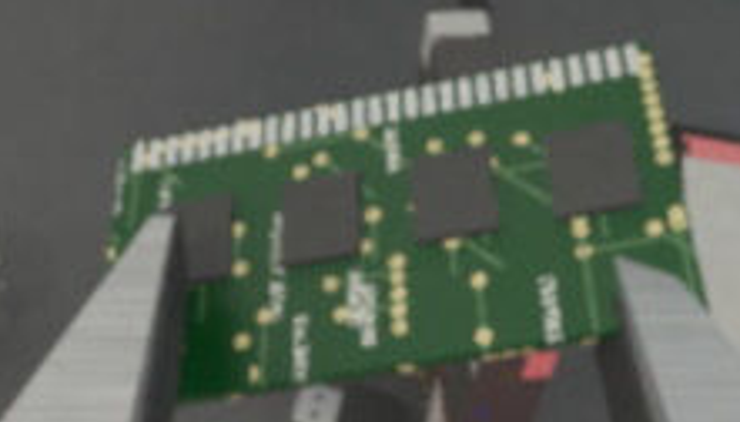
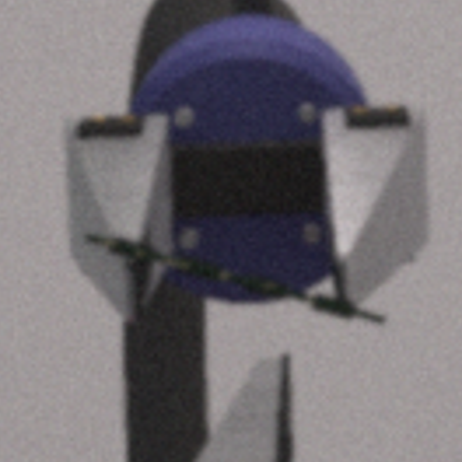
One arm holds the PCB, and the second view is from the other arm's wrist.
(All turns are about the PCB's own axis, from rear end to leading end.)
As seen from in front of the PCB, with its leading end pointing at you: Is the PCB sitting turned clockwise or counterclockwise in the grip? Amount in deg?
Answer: Clockwise, 17 degrees

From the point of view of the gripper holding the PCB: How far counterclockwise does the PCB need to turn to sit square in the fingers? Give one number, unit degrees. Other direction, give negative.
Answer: -17

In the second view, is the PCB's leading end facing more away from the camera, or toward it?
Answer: Toward
